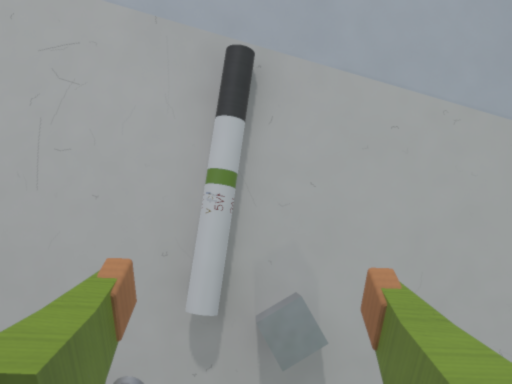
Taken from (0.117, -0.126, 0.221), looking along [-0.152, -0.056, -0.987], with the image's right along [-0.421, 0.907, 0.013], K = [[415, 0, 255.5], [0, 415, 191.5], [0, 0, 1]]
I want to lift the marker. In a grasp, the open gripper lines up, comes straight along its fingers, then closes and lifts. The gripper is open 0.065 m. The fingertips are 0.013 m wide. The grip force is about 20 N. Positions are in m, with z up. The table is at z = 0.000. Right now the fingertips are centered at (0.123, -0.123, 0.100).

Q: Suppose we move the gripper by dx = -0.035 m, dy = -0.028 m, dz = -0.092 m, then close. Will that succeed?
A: Yes.

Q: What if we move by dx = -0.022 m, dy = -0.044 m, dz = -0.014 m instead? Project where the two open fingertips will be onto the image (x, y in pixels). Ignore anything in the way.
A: (59, 161) and (256, 169)

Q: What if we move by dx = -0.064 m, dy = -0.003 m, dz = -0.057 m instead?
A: (231, 138) and (377, 144)

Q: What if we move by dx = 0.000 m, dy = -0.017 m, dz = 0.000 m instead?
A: (81, 254) and (308, 263)

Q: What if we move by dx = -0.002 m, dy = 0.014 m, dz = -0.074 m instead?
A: (209, 282) and (350, 287)
